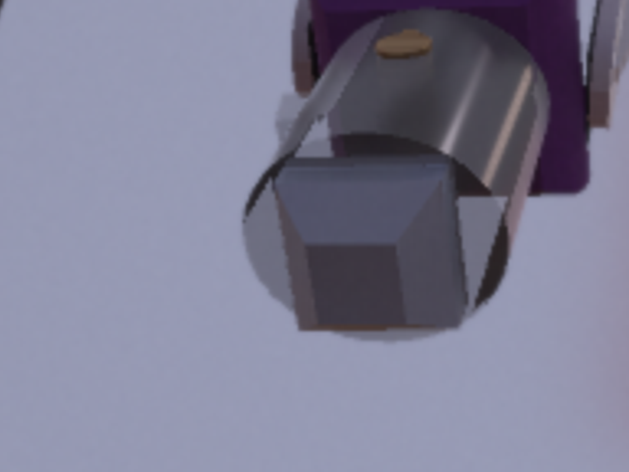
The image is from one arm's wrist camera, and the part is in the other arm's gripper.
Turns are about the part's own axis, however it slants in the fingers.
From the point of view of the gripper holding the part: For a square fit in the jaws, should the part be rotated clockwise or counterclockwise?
Counterclockwise
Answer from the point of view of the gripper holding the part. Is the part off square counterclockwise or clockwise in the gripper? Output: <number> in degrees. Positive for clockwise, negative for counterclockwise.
7.5
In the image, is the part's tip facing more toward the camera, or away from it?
Toward
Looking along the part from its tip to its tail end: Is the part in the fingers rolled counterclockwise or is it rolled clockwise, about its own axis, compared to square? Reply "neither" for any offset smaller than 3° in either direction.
Counterclockwise
